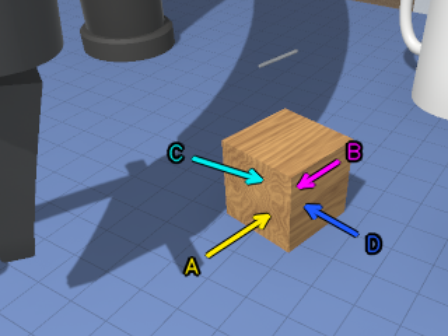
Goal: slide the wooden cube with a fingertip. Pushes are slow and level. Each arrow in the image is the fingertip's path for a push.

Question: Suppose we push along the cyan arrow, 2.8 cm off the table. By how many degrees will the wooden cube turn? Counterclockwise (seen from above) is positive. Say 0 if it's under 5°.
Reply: 17
